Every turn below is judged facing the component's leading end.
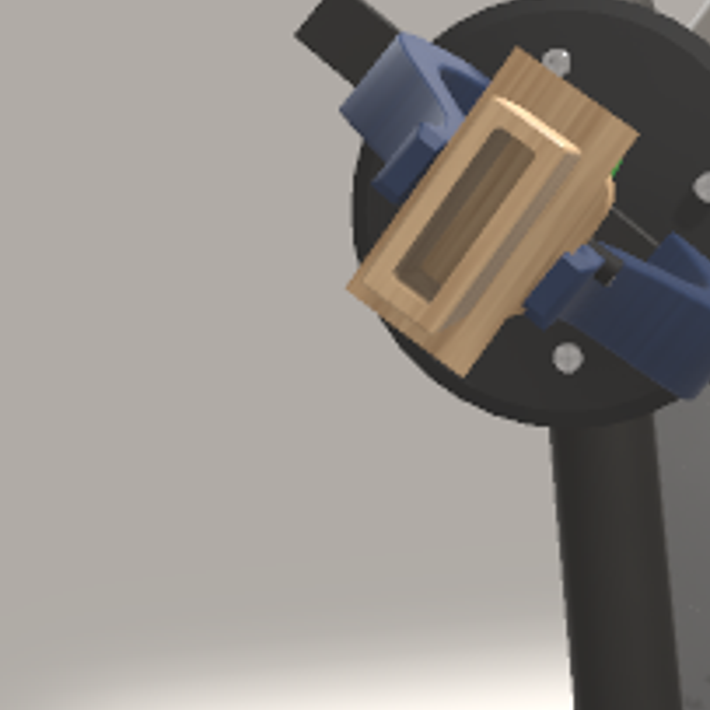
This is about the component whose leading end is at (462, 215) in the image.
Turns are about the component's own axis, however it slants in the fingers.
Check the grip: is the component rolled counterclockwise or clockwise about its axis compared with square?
counterclockwise

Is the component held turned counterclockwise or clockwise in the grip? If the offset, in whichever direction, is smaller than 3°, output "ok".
counterclockwise
